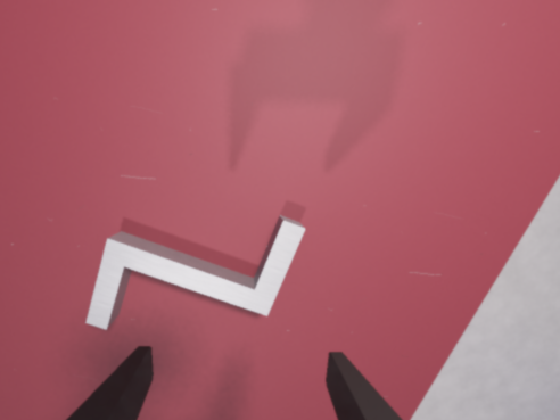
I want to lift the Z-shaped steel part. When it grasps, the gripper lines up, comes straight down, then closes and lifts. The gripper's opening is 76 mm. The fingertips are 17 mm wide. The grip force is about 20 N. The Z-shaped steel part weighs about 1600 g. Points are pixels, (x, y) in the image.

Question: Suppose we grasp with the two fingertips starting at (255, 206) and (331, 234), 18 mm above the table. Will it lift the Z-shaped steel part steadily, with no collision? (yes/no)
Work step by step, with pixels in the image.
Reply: Way in: clear.
The fingers overlap it by 13 mm from their tips.
Width at the pads: 20 mm
Once gripped, the pads press on it head-on.
Weight: about 1600 g
Center of mass: (192, 272), 106 mm horizontally from the middle of where it's gripped
That's more twist than the pads can resist.
Answer: no
